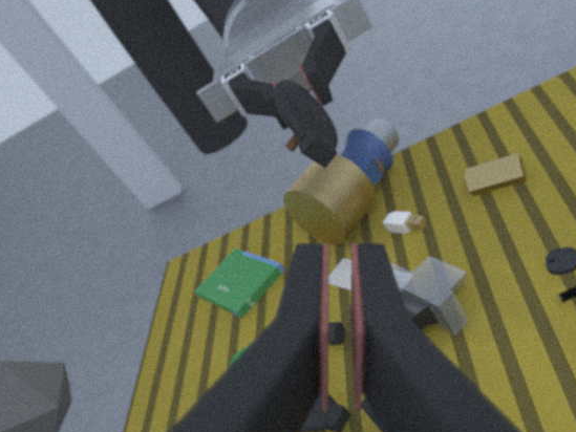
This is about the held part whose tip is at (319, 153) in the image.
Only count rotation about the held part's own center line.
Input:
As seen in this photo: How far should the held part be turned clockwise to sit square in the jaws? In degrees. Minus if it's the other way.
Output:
24

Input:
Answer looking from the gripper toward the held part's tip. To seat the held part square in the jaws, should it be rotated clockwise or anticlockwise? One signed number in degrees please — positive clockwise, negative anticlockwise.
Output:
-24

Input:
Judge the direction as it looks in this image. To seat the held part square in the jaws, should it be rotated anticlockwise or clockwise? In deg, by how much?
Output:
24 degrees clockwise

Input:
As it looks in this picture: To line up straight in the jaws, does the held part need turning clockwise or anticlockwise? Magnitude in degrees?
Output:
24 degrees clockwise
